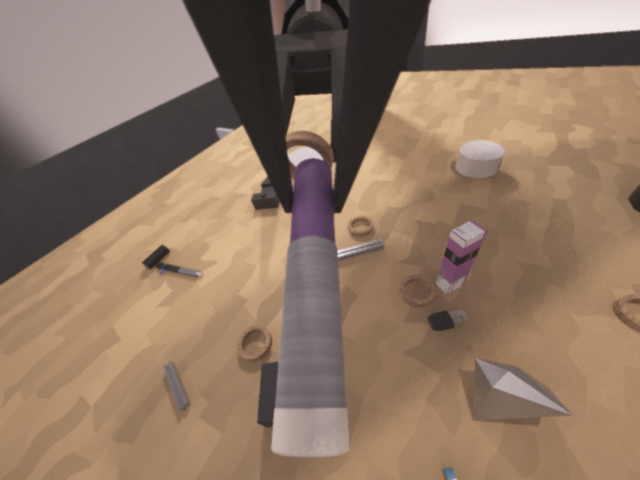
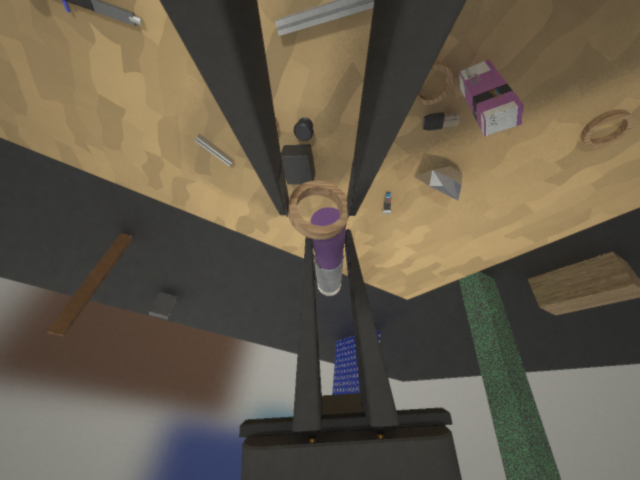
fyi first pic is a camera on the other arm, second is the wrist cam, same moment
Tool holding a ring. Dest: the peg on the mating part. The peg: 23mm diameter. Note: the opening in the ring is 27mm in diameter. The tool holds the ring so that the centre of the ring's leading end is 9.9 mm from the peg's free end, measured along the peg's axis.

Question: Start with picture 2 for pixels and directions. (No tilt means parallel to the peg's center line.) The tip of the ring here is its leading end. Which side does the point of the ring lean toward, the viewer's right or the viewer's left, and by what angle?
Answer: The viewer's left, 11°
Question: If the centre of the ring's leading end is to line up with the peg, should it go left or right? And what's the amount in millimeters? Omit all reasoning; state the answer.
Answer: Right, 6 mm
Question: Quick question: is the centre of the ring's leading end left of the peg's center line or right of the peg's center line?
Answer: Left
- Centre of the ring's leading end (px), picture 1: [304, 163]
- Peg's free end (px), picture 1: [313, 173]
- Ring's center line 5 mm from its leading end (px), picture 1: [305, 158]
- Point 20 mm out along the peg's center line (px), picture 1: [313, 152]
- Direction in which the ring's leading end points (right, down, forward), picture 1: [-0.19, 0.83, -0.53]
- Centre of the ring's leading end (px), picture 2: [318, 213]
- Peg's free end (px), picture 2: [328, 222]
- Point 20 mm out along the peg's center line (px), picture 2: [328, 203]
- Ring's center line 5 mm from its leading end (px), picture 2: [319, 208]
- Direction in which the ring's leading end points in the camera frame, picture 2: [-0.14, 0.46, 0.88]
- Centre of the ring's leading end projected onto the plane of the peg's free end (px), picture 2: [318, 221]
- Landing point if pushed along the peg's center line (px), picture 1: [303, 174]
